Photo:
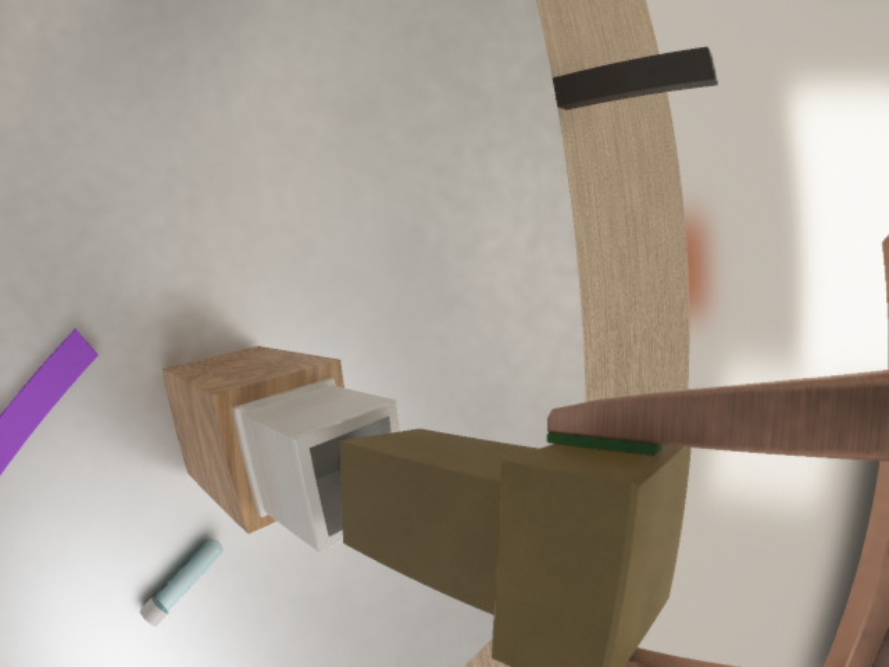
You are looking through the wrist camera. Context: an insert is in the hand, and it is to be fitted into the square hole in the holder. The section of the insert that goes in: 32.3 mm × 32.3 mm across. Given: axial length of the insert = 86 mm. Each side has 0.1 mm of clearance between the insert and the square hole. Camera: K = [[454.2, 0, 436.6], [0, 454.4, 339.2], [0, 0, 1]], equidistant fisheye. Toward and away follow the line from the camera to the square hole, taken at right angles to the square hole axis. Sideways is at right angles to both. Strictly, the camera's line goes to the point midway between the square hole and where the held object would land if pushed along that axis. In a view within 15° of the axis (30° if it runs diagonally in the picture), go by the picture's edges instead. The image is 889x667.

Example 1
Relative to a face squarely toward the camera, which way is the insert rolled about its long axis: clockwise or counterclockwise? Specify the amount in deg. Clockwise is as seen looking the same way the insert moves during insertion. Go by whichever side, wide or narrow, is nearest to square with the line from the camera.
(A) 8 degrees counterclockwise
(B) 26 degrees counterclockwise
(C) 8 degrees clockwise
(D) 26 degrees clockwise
B
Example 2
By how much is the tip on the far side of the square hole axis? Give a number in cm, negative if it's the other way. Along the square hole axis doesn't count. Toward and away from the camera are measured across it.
+0.07
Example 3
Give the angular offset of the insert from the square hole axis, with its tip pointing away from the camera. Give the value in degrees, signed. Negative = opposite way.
+2
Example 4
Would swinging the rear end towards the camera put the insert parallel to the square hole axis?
no
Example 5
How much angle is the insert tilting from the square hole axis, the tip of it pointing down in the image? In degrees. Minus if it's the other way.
+3
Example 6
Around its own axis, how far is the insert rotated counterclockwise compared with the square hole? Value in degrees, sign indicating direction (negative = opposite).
-13
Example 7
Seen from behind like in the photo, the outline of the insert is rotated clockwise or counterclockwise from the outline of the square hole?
clockwise
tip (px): (382, 484)
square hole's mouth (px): (359, 476)
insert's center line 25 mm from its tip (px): (441, 503)
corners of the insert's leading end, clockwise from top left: (339, 440), (419, 428), (419, 518), (343, 543)
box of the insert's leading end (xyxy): [339, 428, 419, 543]
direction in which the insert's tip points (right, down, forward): [-0.73, 0.00, 0.68]
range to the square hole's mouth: 15.3 cm
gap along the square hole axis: 1.08 cm
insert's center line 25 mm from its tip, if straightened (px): (442, 508)
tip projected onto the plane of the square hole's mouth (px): (361, 474)
